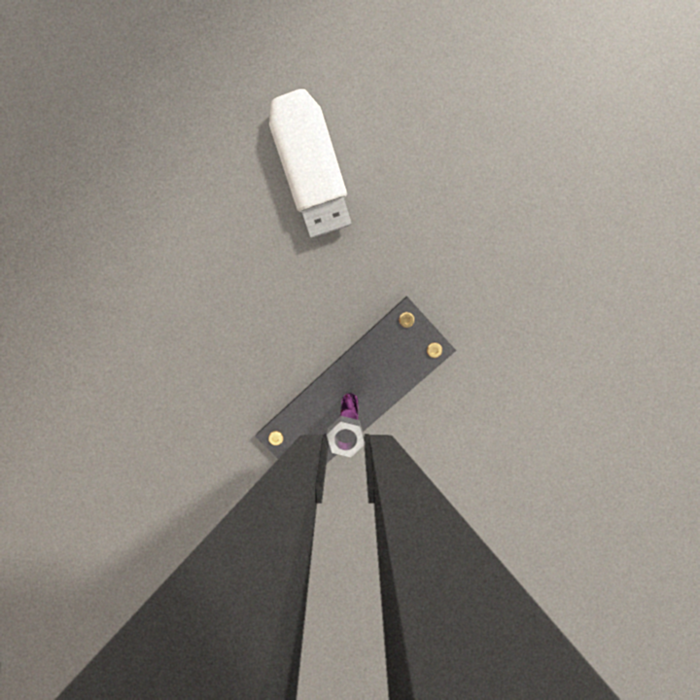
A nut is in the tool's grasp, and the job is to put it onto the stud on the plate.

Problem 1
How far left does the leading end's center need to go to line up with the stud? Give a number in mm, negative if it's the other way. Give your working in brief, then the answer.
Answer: Leading end at [345, 432], stud at [348, 418]
Gap along the axis ≈ 9.6 mm
Pushed straight on, it lands at [346, 421]
Its miss has a component of 1.7 px left
Scale that way ≈ 3.18 px/mm
Offset = 1.7 / 3.18 = 0.5 mm
Final answer: -0.5
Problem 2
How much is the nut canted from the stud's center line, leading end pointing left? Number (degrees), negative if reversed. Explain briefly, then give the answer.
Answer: Leading end at [345, 432]
10 mm back along its center line: [345, 446]
If it were straight, that would be at [344, 446]
The difference has a component of 0.8 px right
At about 3.67 px/mm, that's 0.8 / 3.67 = 0.2 mm
Its tail end leans asin(0.2 / 10) = 1° that way, so its leading end points left
Final answer: 1
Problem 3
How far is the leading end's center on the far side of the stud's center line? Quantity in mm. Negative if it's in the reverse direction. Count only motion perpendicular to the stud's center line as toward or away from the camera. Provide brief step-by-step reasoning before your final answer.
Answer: Leading end at [345, 432], stud at [348, 418]
Gap along the axis ≈ 9.6 mm
Pushed straight on, it lands at [346, 421]
Its miss has a component of 2.3 px away from the camera
Scale that way ≈ 3.01 px/mm
Offset = 2.3 / 3.01 = 0.8 mm
Final answer: 0.8
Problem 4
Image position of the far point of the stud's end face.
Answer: [348, 427]
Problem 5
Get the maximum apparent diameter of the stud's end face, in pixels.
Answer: 18 px
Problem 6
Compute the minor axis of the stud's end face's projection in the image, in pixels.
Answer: 17 px
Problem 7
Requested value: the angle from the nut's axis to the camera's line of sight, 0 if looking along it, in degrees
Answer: 22°
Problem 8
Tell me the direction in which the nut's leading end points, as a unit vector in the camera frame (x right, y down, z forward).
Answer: [0.00, -0.20, 0.98]
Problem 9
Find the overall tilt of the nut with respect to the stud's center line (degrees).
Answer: 1°
